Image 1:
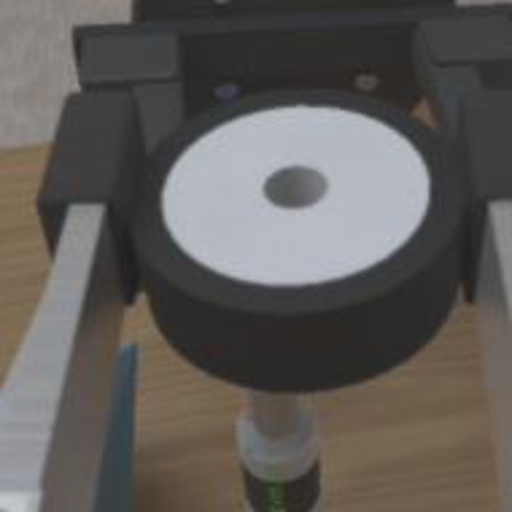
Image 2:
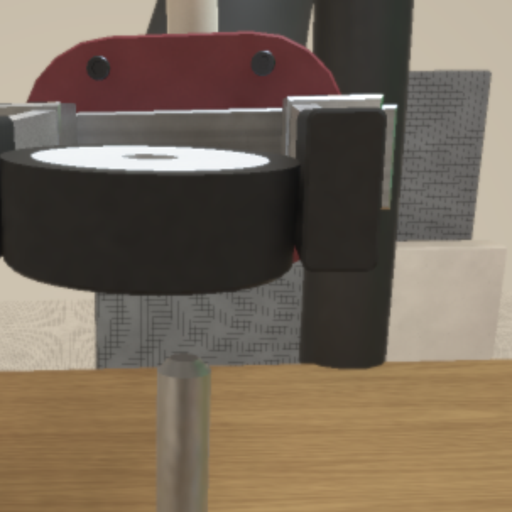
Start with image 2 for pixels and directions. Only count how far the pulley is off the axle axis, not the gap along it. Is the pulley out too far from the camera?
Yes
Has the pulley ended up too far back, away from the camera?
Yes
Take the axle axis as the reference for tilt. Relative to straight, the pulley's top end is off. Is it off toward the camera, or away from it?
toward
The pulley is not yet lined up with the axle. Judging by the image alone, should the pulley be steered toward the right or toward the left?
Toward the right
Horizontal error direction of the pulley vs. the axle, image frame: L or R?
L
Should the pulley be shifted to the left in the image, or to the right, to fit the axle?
It should be shifted to the right.
